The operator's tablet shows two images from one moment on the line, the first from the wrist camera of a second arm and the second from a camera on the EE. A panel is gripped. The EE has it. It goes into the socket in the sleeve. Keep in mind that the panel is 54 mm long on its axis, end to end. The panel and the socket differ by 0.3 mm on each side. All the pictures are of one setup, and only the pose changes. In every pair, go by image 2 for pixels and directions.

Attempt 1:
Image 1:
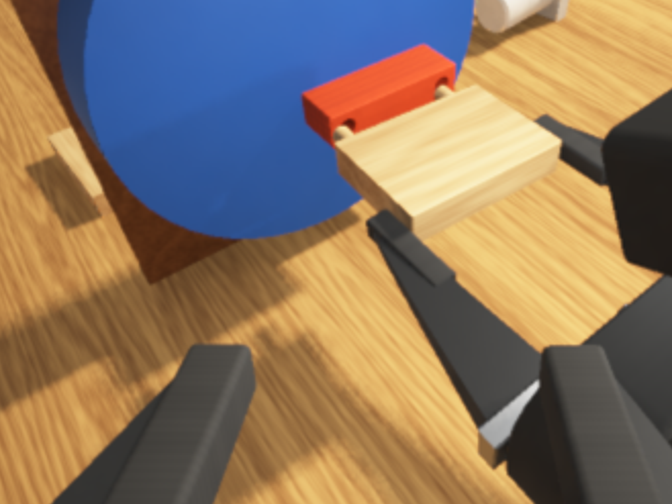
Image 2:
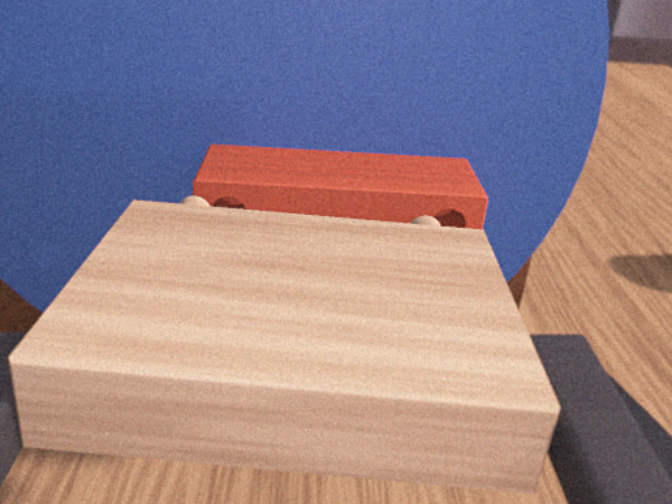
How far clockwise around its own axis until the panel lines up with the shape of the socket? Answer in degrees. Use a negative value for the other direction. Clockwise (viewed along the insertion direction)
-1

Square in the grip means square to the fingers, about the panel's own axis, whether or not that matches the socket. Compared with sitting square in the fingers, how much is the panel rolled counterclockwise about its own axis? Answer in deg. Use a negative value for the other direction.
-4

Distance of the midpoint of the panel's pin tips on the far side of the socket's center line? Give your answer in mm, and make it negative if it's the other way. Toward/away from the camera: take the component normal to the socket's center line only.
-2.3

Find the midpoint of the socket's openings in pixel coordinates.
[338, 219]

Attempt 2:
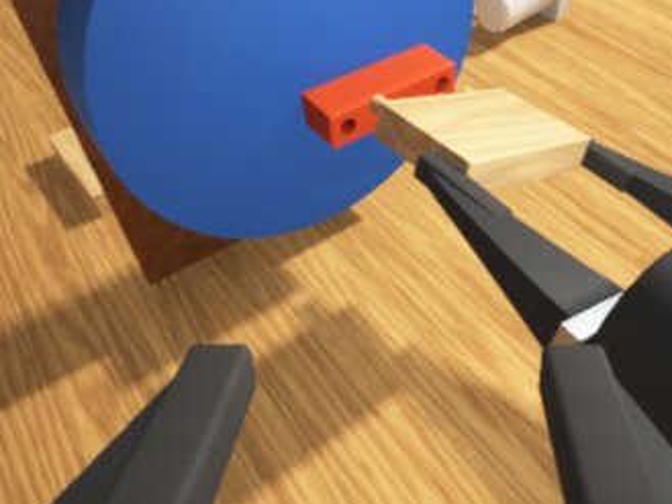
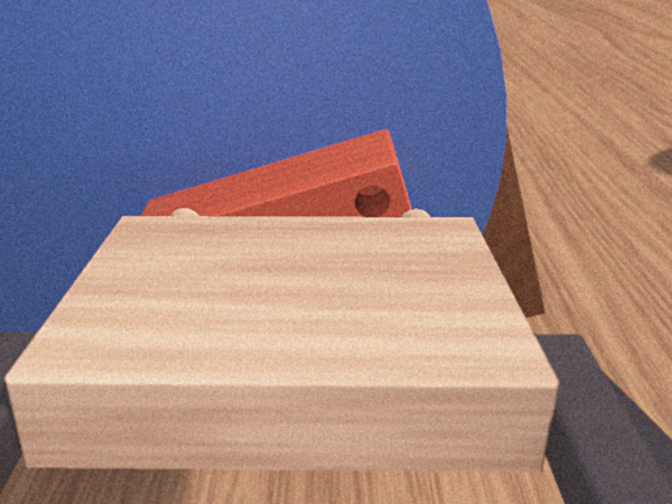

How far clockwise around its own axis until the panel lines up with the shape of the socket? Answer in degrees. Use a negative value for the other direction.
-18

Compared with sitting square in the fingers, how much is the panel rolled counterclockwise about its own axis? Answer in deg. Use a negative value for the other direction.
0

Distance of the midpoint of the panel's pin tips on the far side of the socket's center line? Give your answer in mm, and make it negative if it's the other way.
-5.7

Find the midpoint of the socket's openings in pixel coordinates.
[268, 232]

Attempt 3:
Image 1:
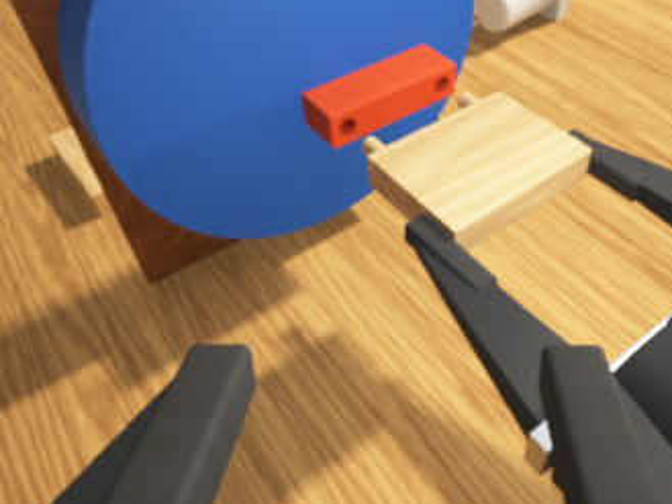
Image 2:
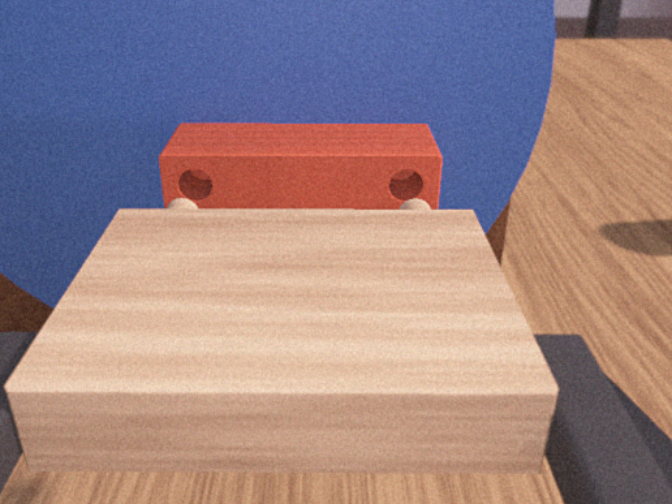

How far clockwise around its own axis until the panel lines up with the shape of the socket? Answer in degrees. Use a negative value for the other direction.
0

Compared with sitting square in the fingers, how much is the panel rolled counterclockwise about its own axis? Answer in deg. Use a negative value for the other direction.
0

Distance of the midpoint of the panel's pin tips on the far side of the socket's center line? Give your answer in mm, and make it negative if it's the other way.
0.0

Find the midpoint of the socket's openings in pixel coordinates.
[300, 186]

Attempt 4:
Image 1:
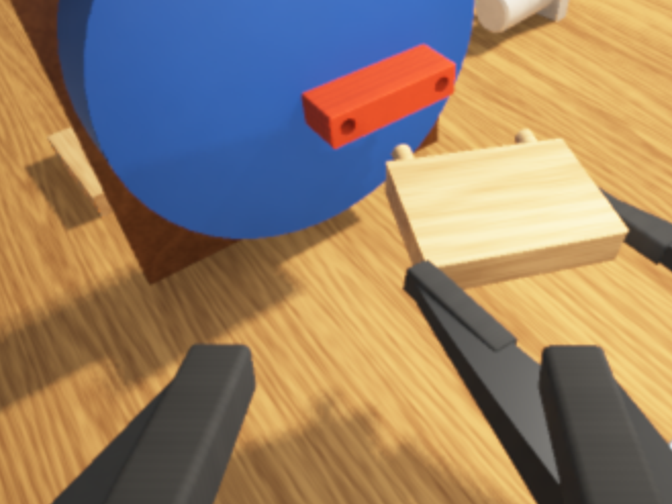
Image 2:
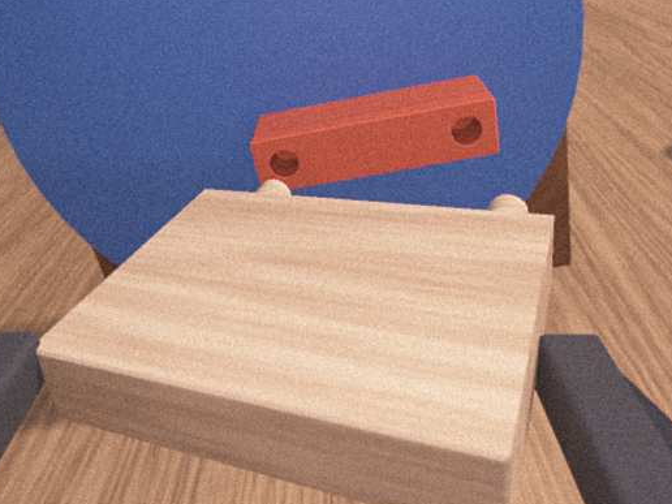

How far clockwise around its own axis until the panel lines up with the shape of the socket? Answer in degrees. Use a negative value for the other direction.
-4

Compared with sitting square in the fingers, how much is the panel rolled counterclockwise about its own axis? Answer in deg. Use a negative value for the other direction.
+9

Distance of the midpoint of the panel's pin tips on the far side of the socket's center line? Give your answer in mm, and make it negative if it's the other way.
-4.3

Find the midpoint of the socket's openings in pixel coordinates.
[374, 148]
